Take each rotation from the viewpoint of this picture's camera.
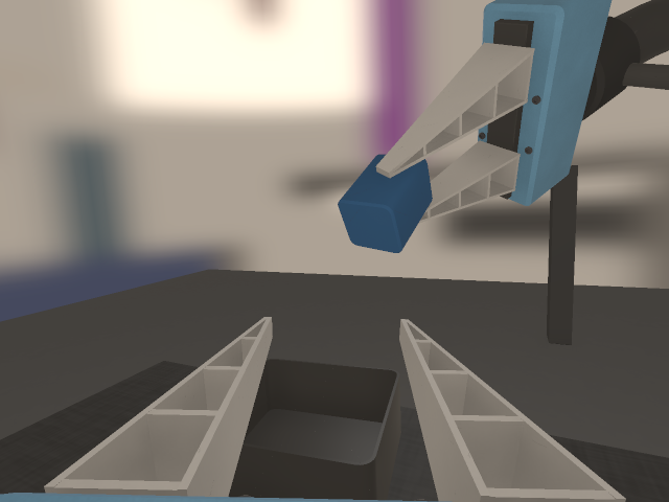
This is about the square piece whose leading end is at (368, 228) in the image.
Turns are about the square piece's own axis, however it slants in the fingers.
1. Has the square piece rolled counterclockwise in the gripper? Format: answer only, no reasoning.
yes
